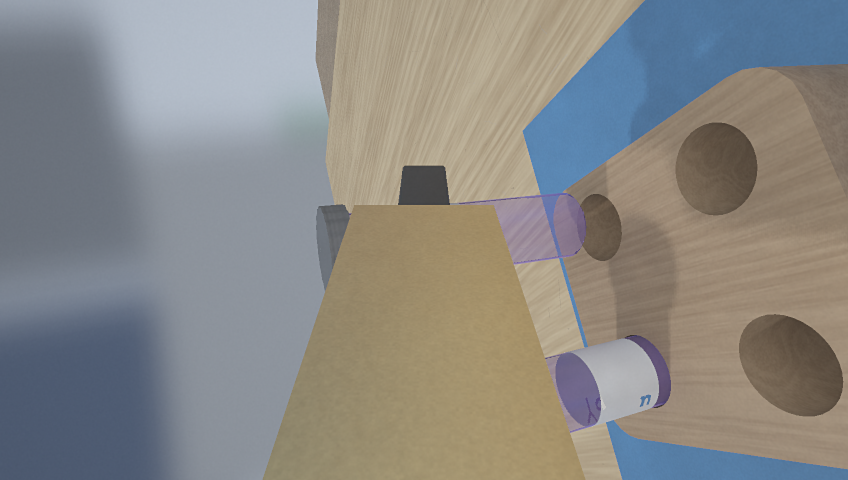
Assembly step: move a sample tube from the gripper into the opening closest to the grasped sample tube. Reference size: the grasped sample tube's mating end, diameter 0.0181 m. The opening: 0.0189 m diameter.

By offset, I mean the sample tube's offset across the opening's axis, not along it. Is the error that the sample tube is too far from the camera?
Yes
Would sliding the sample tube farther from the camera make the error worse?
Yes
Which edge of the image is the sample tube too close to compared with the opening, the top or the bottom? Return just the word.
top
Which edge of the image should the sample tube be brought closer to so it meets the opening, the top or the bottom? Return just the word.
bottom
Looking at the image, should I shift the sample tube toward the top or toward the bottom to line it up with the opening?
Shift it toward the bottom of the image.
